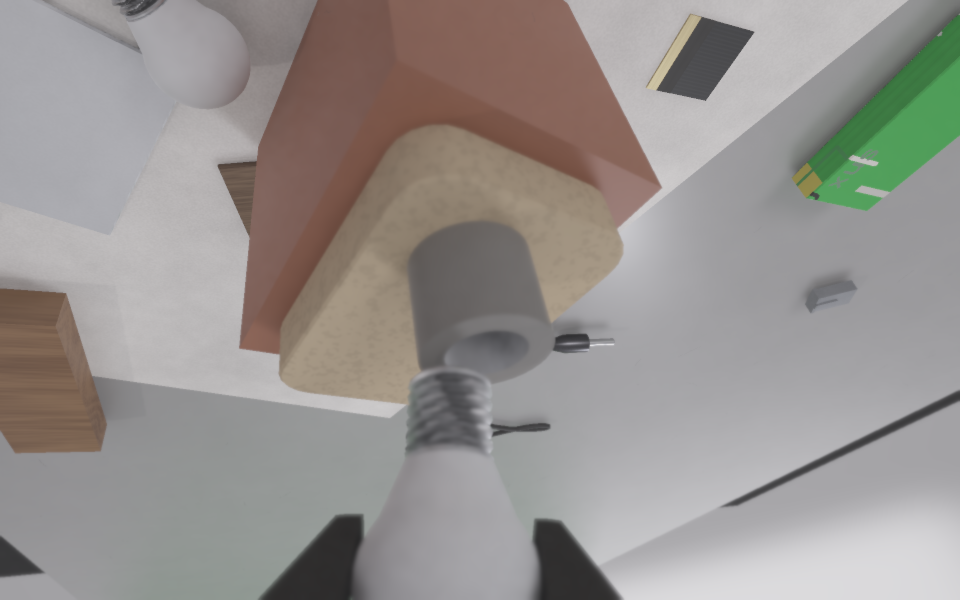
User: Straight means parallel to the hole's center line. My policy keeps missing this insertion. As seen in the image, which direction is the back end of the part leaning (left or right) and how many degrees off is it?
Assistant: Left, 9 degrees
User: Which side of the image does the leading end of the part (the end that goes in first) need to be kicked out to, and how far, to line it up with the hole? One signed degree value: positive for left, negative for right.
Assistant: 9°
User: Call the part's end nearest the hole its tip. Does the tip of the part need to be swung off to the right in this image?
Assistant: No.
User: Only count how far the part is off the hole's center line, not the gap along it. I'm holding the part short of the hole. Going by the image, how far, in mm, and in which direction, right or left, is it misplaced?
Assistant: 7.0 mm, left
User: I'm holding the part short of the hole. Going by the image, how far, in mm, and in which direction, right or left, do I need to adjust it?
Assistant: 7.0 mm, right
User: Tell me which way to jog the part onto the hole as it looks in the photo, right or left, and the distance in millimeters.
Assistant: Right, 7.0 millimeters
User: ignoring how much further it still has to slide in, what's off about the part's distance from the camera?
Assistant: it's too far
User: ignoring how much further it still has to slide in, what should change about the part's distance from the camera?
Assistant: make it closer
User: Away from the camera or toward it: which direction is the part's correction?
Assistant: Toward the camera.
